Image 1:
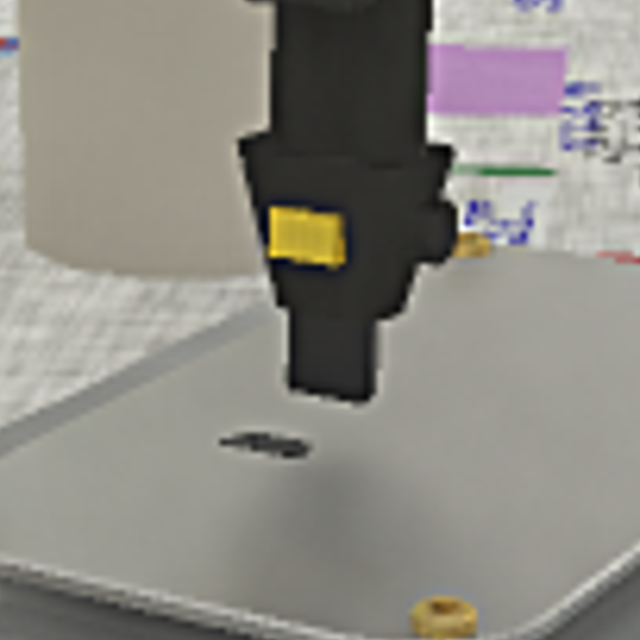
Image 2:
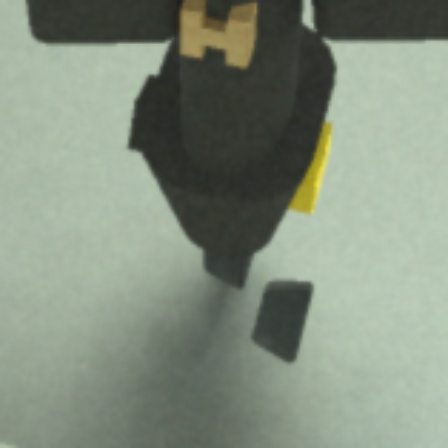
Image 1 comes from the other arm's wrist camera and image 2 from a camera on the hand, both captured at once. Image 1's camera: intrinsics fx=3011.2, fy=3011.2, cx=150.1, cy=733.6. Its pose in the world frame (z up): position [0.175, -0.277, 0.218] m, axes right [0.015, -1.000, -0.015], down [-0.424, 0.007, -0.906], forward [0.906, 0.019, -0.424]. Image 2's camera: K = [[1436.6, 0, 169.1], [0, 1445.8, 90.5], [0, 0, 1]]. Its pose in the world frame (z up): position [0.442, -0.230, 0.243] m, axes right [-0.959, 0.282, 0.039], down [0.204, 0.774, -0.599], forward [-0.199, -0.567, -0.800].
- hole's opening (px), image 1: [270, 444]
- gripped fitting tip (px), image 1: [336, 392]
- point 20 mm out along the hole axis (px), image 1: [270, 209]
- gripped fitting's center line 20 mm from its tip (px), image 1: [345, 154]
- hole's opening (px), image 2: [281, 316]
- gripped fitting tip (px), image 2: [232, 248]
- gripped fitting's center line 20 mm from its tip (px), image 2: [238, 105]
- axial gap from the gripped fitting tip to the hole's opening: 3 mm
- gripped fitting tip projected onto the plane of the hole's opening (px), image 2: [229, 268]
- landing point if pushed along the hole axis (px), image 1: [335, 432]

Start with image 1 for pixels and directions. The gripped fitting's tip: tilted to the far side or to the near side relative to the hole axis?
near side

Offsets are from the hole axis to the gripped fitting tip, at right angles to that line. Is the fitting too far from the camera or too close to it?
Too far from the camera, by 3 mm.

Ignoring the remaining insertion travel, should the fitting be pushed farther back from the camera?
No.

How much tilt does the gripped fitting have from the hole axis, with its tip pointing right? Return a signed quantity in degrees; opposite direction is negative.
-2

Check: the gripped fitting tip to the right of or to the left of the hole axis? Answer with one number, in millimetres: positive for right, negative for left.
6

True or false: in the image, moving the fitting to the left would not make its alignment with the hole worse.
True
